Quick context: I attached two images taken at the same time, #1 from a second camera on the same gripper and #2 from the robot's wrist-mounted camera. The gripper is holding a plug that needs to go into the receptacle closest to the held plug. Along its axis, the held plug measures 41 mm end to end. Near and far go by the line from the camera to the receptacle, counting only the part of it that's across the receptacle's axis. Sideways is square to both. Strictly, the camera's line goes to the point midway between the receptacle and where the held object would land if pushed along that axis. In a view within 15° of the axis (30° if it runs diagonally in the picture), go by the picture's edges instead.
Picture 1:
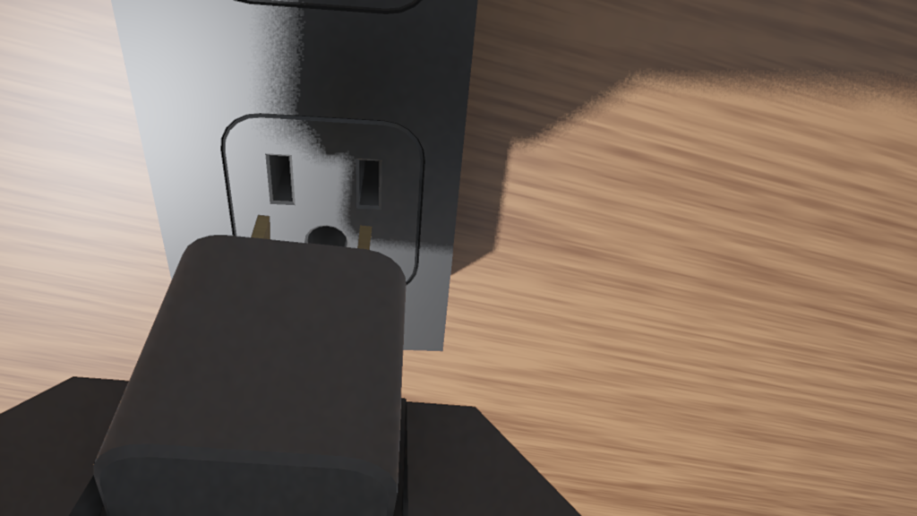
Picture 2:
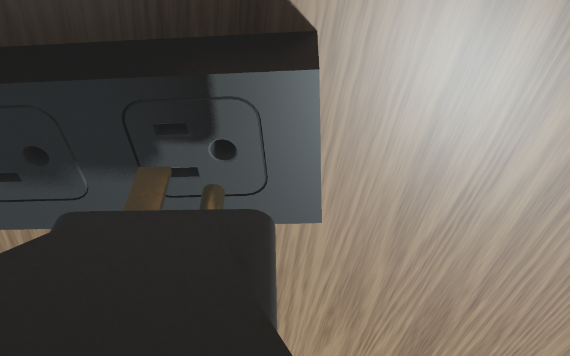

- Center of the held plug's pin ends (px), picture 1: (314,267)
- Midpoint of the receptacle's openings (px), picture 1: (326,211)
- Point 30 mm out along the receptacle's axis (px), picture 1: (296,355)
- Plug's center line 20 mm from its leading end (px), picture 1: (291,385)
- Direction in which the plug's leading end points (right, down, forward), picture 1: [-0.03, -0.65, 0.76]
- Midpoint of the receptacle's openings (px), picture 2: (198,151)
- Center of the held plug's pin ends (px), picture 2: (185,191)
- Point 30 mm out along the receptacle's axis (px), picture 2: (168,251)
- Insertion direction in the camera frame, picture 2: [0.03, -0.65, 0.76]
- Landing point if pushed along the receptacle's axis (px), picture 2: (197,151)
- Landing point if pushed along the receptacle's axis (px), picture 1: (326,210)

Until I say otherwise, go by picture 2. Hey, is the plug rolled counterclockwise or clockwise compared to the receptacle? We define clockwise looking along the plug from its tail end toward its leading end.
Clockwise

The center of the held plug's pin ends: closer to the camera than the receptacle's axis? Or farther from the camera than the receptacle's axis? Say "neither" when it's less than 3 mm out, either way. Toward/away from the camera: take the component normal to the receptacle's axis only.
neither

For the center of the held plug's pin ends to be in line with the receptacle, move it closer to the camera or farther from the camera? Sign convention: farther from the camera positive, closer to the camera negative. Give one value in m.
-0.0001

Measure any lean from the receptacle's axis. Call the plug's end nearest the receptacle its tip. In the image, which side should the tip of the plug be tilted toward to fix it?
Right
